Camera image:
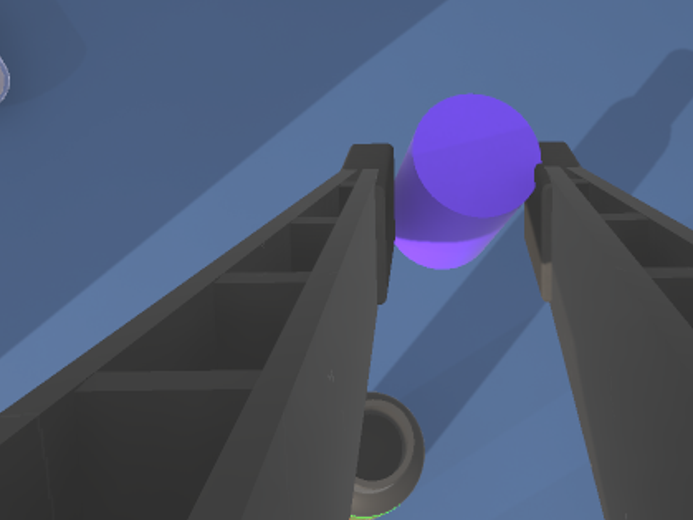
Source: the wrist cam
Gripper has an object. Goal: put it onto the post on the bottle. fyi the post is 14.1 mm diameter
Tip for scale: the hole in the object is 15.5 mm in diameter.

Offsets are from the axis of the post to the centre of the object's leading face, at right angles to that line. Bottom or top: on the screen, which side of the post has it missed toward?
top
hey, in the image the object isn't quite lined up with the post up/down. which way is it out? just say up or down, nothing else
up
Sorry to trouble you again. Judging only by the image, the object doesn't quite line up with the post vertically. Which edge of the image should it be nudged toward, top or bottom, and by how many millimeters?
Bottom, 37.9 mm
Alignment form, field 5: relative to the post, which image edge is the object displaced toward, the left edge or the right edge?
Right edge
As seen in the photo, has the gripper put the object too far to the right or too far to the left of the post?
It has put it too far to the right.
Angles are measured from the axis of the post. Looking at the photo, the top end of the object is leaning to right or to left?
right
